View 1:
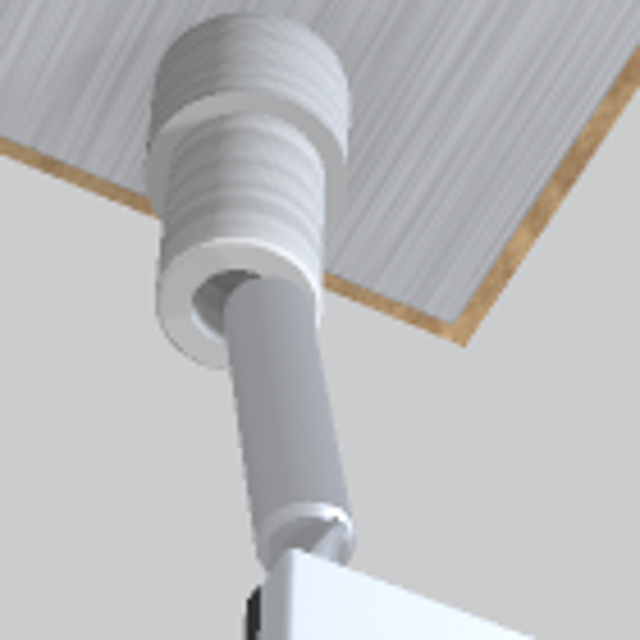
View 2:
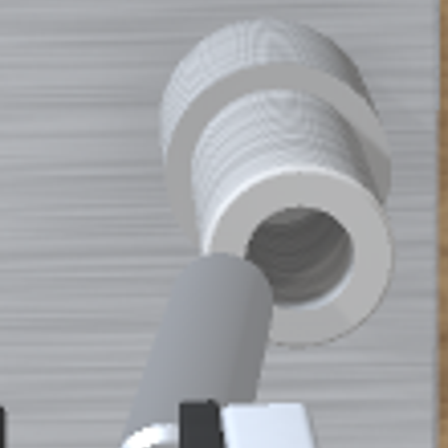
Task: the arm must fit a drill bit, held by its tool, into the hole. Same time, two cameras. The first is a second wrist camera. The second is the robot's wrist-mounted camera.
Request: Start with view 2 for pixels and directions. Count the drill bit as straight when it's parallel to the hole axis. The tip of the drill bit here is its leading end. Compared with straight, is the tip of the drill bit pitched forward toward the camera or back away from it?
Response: The tip is pitched back away from the camera.

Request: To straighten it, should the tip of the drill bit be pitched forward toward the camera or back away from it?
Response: The tip should be pitched forward toward the camera.

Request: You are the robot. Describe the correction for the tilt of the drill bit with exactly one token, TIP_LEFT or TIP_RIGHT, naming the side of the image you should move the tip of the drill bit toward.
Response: TIP_LEFT

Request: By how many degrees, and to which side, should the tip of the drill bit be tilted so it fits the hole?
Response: 8° to the left

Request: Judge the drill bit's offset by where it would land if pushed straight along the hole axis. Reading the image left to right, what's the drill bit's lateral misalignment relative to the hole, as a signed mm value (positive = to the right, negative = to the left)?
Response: -5.6 mm

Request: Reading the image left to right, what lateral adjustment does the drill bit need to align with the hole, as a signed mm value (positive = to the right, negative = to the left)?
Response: +5.6 mm
